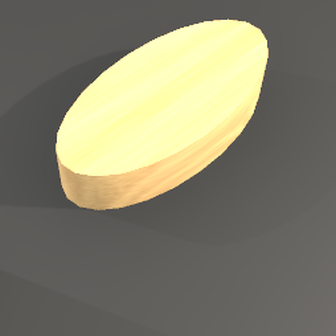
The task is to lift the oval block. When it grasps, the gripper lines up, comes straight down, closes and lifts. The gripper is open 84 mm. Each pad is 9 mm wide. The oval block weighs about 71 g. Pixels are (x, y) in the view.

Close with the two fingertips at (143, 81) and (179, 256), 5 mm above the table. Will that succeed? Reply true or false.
false
